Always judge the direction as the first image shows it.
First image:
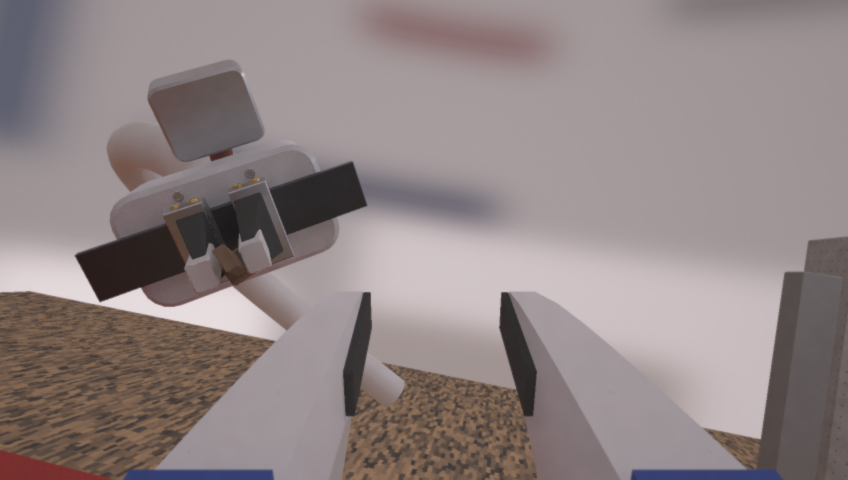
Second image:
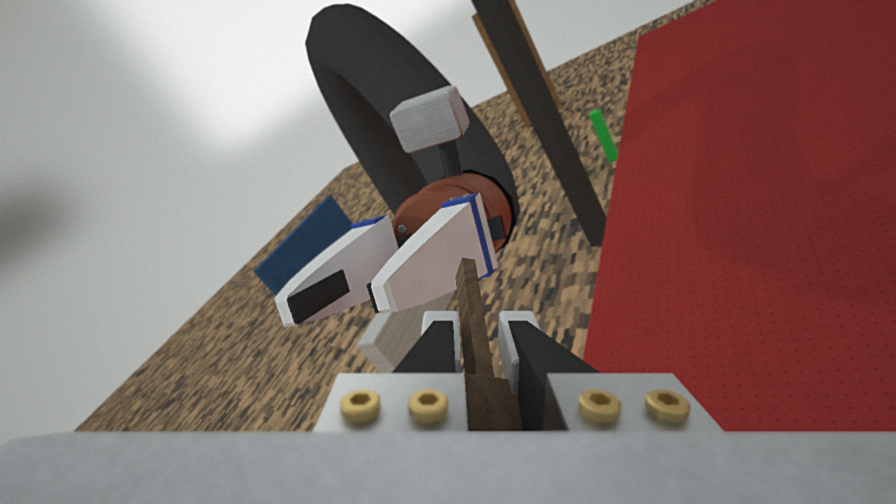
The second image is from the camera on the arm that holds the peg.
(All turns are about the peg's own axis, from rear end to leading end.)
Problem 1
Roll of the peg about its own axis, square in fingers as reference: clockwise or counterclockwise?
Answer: counterclockwise
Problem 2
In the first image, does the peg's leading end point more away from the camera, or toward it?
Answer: toward
